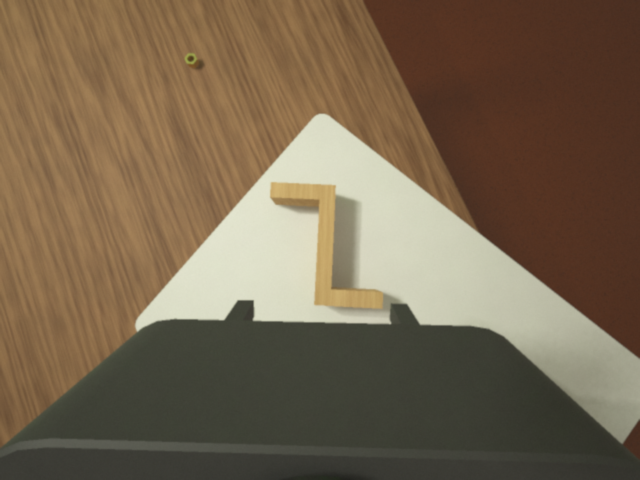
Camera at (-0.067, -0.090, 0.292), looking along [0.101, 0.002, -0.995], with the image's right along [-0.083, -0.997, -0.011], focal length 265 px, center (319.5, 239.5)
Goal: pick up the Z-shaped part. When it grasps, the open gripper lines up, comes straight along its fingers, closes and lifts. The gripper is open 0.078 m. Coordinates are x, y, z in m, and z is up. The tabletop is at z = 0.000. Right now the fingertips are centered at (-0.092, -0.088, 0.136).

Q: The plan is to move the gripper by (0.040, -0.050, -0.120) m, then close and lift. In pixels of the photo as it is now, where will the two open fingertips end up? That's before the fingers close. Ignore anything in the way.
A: (329, 247) and (404, 248)

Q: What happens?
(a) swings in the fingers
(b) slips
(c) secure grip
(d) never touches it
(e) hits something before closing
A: e
